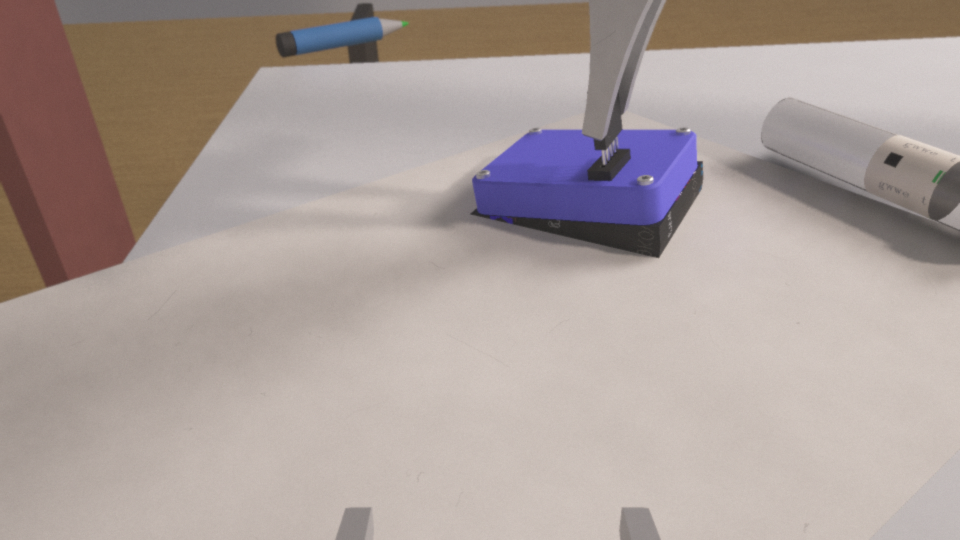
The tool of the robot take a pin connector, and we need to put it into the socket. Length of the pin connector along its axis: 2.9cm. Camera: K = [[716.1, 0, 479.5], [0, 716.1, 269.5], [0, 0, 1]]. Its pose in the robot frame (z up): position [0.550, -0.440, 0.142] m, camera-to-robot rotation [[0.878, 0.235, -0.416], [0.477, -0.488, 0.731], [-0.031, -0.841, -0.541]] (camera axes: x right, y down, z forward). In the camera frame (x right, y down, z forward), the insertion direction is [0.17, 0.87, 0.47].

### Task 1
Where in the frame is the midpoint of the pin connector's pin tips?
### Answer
(611, 155)

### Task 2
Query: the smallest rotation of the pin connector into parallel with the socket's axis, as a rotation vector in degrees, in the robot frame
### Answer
[-4, 0, -1]

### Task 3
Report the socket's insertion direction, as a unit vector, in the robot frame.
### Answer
[0.16, 0.00, -0.99]

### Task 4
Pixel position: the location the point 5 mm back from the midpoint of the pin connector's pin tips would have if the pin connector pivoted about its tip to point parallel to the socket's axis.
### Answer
(609, 143)

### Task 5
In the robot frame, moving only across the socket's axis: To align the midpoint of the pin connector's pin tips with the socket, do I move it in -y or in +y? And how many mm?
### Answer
+y, 1.9 mm

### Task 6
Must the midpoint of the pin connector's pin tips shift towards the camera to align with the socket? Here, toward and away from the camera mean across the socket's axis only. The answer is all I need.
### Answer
No

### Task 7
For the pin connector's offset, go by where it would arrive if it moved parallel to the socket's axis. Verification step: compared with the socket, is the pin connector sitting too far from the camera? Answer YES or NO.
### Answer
NO

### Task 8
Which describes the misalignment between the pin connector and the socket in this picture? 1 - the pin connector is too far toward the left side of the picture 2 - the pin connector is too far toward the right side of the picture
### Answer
2

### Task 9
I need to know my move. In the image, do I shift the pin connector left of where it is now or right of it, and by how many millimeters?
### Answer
Left of it, 0.8 mm

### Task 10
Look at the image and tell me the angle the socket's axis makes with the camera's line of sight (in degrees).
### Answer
69.3°

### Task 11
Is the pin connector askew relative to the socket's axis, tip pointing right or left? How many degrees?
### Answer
Right, 1.5°

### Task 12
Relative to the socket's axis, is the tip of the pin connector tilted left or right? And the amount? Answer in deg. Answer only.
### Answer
Right, 1.5°

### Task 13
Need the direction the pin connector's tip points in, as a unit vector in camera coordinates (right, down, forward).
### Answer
[0.21, 0.83, 0.52]

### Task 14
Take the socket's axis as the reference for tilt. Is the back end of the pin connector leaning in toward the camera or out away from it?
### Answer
toward

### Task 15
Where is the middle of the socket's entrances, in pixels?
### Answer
(609, 159)

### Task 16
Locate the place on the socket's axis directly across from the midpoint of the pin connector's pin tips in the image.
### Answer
(608, 153)

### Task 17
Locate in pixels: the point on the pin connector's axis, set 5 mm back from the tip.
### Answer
(609, 143)
